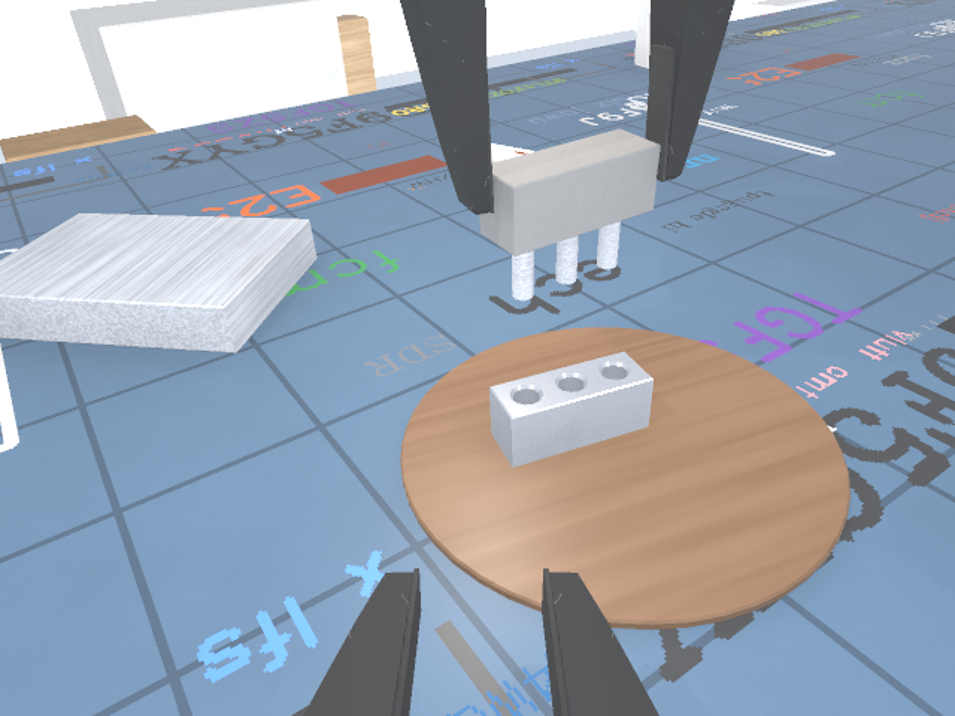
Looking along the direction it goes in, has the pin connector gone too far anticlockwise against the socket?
Yes
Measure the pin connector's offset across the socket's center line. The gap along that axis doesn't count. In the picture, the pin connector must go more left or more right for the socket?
More right
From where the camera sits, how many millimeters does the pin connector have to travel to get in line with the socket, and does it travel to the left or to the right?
1.9 mm, to the right
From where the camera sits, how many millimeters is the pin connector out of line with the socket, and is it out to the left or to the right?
1.9 mm, to the left
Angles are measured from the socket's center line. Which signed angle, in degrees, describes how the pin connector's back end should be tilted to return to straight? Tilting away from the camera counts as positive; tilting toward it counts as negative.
+3°
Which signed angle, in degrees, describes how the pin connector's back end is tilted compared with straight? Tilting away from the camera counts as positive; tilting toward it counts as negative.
-3°
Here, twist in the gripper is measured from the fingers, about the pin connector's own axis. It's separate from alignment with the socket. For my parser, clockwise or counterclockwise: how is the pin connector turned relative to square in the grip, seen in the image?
counterclockwise
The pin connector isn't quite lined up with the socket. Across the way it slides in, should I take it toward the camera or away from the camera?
toward
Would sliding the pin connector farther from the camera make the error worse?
Yes
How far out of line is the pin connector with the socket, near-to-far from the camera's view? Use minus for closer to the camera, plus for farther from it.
+5.2 mm
